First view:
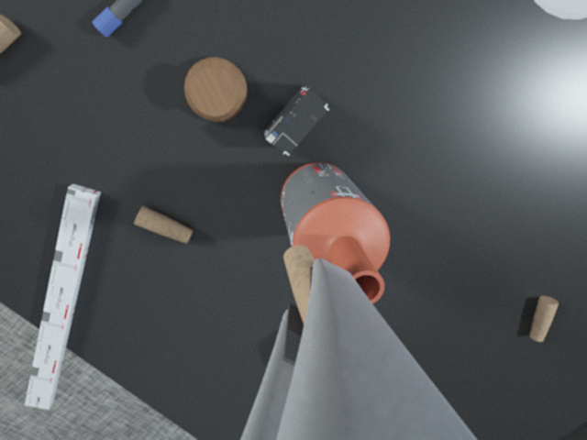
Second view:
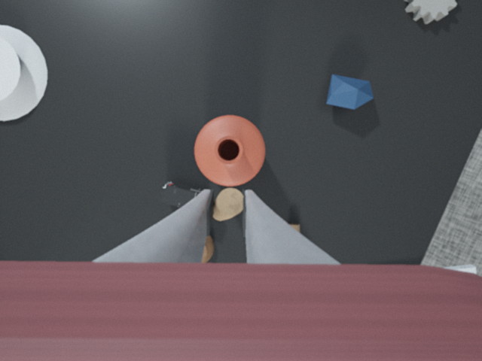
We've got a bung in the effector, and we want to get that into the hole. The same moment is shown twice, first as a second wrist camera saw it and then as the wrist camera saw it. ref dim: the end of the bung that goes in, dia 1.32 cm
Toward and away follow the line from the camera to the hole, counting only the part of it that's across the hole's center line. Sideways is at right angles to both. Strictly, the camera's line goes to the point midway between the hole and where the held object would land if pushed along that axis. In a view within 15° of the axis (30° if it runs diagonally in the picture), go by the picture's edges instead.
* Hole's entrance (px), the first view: [364, 288]
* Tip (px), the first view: [296, 255]
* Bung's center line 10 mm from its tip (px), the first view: [303, 272]
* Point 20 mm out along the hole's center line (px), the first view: [378, 314]
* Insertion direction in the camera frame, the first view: [-0.10, -0.35, 0.93]
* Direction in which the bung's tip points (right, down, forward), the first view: [-0.28, -0.60, 0.75]
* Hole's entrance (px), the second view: [228, 150]
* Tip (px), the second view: [220, 211]
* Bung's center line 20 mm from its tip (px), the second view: [225, 207]
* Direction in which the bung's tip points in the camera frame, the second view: [-0.20, 0.22, 0.95]
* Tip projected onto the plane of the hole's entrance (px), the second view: [220, 209]
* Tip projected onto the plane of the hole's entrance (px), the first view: [294, 247]

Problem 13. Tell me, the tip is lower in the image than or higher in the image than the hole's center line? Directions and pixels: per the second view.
Lower

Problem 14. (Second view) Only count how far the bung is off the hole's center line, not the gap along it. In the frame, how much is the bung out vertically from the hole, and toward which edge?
37.5 mm, toward the bottom edge

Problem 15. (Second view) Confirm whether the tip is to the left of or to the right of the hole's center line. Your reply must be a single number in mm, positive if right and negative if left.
-5.0

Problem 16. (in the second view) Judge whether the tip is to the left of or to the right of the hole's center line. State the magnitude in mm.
5.0 mm left

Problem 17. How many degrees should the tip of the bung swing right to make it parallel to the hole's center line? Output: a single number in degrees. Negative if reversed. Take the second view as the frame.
10

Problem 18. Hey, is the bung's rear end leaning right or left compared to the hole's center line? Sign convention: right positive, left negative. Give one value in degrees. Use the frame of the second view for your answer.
10

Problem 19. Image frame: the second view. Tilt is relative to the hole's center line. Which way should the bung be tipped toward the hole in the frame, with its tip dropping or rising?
rising

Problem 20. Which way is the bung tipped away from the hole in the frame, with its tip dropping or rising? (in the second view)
dropping

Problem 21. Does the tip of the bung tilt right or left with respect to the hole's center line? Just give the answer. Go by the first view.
Left
